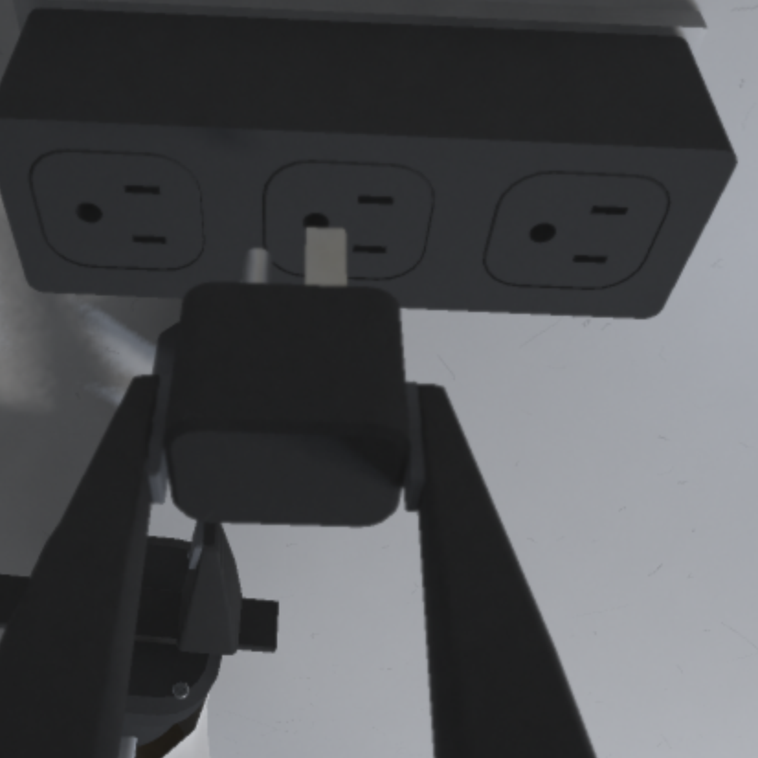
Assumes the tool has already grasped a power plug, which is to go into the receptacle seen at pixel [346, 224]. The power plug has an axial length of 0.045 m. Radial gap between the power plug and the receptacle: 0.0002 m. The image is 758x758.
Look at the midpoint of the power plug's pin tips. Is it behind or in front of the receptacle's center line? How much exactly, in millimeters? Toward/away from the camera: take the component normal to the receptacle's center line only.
12 mm in front
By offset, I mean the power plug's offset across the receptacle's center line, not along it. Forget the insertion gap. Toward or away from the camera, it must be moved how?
Away from the camera
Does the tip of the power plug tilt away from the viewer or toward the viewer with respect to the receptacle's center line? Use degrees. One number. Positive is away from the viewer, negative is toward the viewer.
1
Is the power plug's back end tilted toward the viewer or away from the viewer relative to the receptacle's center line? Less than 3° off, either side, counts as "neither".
neither
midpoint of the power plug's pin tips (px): [293, 258]
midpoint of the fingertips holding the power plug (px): [288, 392]
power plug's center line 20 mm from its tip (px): [290, 347]
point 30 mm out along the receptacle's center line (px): [346, 342]
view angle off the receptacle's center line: 42°
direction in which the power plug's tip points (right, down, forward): [0.02, -0.77, 0.64]
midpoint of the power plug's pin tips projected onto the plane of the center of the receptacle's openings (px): [297, 172]
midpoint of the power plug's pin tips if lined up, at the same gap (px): [346, 309]
